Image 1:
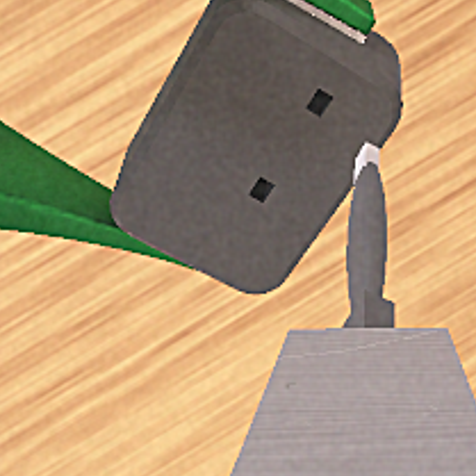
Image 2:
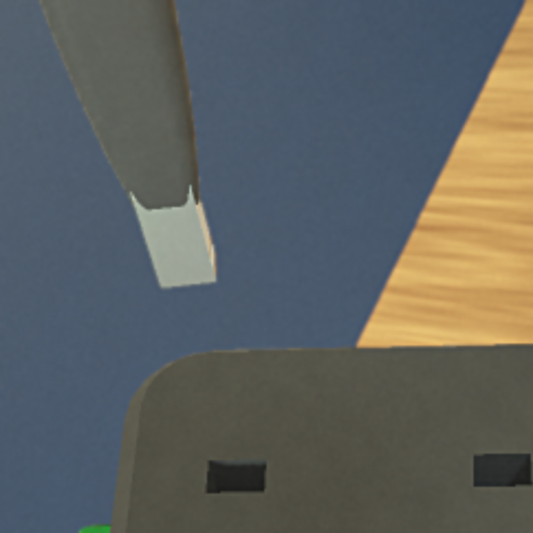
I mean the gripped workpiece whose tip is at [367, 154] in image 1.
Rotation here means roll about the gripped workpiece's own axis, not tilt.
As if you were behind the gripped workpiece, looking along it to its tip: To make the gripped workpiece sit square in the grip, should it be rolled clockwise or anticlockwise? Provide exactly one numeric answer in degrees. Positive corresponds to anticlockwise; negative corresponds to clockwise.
27.9
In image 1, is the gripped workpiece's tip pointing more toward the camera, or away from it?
Away
